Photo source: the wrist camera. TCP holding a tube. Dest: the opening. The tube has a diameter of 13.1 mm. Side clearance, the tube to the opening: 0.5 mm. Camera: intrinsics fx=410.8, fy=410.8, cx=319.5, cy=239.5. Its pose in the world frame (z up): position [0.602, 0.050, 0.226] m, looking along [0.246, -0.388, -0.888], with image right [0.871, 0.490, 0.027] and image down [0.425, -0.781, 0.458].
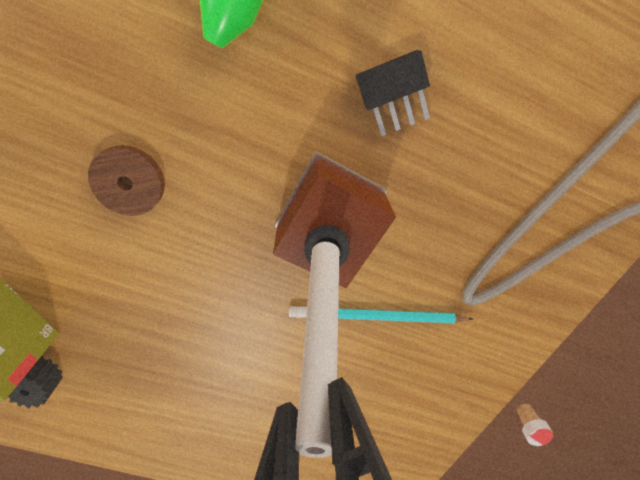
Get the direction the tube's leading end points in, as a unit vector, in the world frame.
[-0.07, 0.28, -0.96]

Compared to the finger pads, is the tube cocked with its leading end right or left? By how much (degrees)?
right, 12.0°

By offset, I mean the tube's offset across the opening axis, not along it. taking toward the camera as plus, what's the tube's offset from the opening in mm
+4.1 mm

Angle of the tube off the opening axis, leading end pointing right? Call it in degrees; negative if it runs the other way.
5.5

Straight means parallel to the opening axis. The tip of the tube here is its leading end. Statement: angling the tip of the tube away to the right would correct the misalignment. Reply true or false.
false

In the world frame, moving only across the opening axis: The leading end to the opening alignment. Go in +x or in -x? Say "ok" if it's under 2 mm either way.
+x

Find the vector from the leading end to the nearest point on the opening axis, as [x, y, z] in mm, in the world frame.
[2.9, -3.0, 0.0]

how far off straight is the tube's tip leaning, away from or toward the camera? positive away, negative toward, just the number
-15.9°

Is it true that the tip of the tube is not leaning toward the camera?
No

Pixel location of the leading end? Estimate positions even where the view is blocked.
(325, 251)

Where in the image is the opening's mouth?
(327, 251)

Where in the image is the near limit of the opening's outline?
(326, 238)

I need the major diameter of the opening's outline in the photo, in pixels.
28 px

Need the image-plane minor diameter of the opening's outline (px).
24 px

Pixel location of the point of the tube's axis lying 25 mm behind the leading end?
(323, 292)

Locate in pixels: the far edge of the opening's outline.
(328, 263)

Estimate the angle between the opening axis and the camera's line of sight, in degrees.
28.9°

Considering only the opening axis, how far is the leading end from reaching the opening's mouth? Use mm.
8.2 mm

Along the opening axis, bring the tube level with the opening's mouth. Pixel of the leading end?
(325, 243)

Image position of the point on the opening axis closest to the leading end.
(327, 259)
